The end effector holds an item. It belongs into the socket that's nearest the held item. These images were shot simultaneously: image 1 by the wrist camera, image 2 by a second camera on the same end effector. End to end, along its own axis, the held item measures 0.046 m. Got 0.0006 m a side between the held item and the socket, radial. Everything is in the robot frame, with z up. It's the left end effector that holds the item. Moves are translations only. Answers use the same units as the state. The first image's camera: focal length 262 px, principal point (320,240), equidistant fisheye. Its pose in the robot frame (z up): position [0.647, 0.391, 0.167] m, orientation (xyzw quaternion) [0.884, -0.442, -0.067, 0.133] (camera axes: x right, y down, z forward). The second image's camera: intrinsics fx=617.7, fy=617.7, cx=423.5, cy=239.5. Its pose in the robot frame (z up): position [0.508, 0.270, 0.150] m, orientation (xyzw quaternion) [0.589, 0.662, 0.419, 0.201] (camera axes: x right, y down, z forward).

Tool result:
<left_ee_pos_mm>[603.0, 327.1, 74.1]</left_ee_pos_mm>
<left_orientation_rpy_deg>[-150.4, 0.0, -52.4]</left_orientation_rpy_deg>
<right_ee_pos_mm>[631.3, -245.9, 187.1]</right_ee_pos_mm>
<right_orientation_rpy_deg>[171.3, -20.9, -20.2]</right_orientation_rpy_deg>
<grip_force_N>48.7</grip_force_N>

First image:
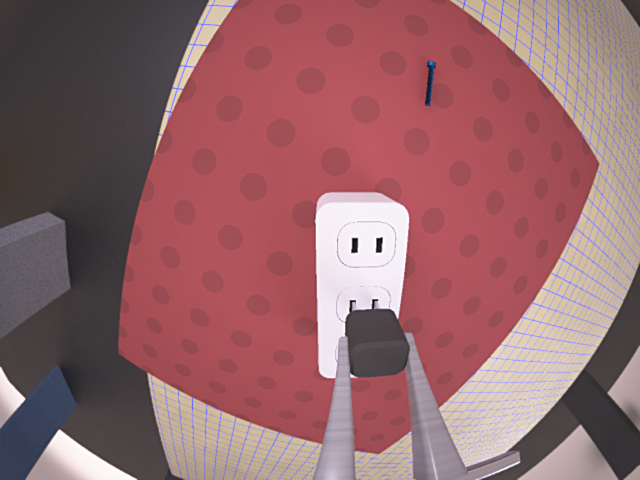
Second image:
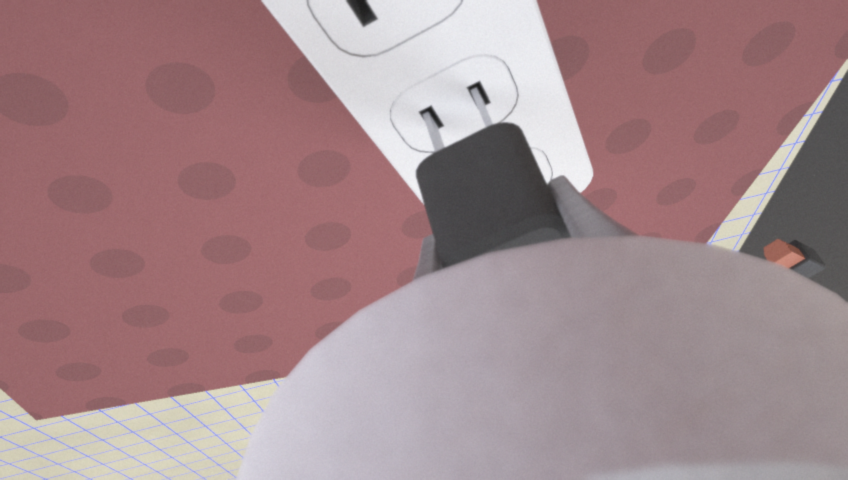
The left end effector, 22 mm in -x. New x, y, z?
[581.0, 327.1, 74.1]
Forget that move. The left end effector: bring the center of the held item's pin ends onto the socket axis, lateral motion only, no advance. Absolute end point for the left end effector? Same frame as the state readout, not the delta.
[602.7, 327.5, 74.1]
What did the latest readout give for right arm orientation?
[171.3, -20.9, -20.2]
